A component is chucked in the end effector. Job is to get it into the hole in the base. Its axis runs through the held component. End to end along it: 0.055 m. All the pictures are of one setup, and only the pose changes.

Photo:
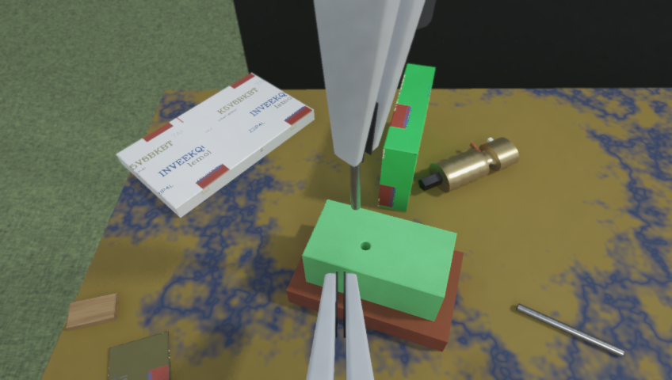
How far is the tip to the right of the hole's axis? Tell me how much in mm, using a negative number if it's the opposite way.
-5.7
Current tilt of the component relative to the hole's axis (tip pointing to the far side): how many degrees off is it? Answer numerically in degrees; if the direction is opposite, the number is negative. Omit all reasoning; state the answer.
0
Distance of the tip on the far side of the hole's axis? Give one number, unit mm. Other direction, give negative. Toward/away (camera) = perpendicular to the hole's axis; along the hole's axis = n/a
+3.9

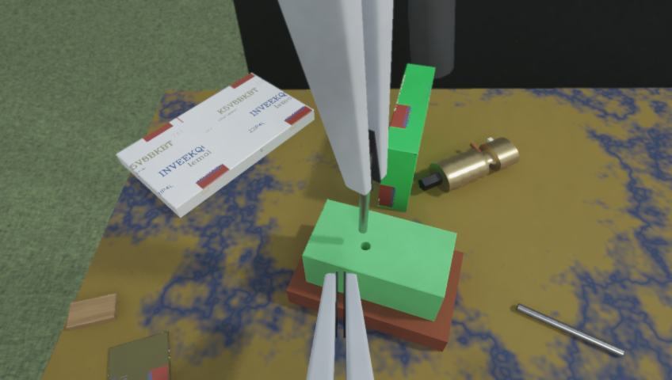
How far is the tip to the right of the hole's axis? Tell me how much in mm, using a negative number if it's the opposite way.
-1.8
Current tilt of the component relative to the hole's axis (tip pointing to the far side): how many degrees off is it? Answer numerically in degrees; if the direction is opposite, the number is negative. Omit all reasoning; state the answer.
0
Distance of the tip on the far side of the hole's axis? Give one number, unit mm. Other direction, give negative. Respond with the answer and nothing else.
+1.4
